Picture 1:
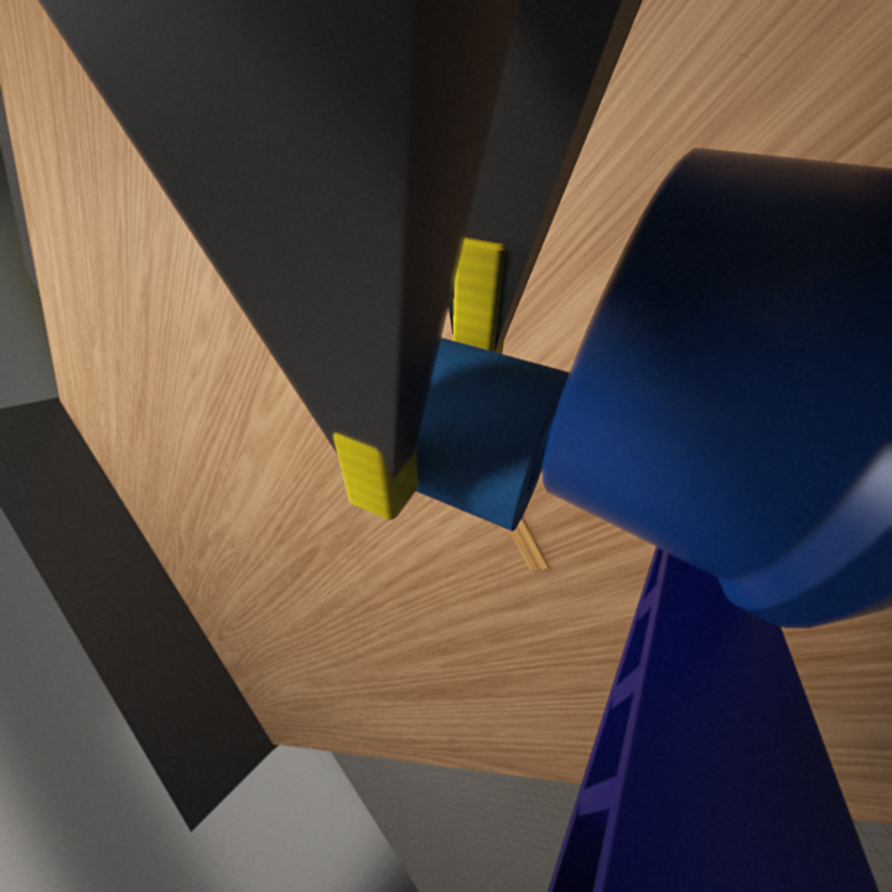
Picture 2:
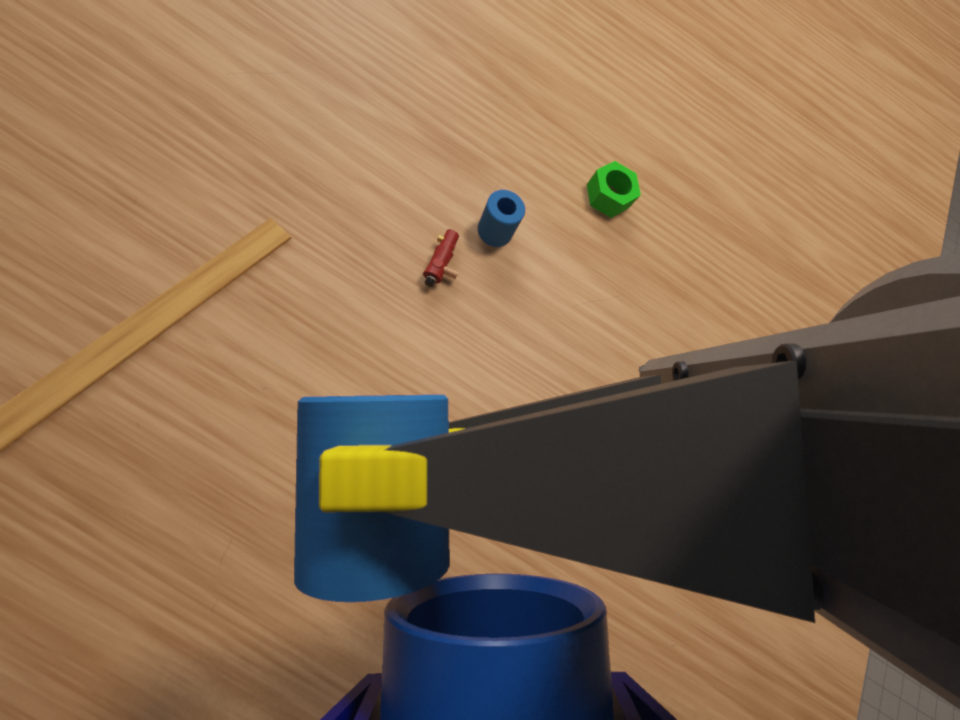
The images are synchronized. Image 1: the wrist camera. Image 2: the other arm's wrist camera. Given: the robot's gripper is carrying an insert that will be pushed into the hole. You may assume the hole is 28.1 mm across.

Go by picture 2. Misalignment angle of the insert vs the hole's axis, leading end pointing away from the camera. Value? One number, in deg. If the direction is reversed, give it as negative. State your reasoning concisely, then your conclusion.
If it were straight, the insert would be seen about 78° from end-on
It's seen about 70° from end-on
Its tail end leans 78 - 70 = 8° towards the camera, so its leading end points away from the camera
Final answer: 8
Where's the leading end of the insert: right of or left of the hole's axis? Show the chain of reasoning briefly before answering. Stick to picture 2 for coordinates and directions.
Leading end at [375, 567], hole at [494, 599]
Gap along the axis ≈ 5.0 mm
Pushed straight in, it lands at [373, 600]
Its miss has a component of 121.5 px left
Scale that way ≈ 6.17 px/mm
Offset = 121.5 / 6.17 = 19.7 mm
Final answer: left
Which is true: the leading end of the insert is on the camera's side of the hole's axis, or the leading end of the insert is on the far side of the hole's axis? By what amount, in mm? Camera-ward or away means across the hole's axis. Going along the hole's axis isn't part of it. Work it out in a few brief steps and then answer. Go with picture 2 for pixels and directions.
Picture 2: leading end at [375, 567], hole at [494, 599]
Picture 1: leading end at [542, 453], hole at [616, 346]
Let g be the gap along the axis, d the offset away from picture 2's camera, and s the offset to the right in picture 2
s ≈ -19.7 mm
In picture 2 it looks 4.9 mm out along the axis: 0.96 g + 0.26 d + 0.03 s = 4.9
In picture 1 it looks 3.6 mm out along the axis: 0.99 g - 0.13 d + 0.05 s = 3.6
Solving: g = 5.0 mm, d = 2.7 mm
Final answer: far side, 2.7 mm
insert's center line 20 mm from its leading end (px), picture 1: [424, 413]
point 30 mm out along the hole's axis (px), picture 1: [404, 279]
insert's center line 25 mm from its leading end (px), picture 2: [375, 415]
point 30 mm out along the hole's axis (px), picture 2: [492, 414]
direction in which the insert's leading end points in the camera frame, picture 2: [0.01, 1.00, -0.08]
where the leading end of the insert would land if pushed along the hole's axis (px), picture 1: [573, 467]
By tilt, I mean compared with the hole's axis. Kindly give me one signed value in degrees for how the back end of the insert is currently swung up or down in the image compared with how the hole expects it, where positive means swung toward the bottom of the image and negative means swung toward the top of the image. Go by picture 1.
+5°
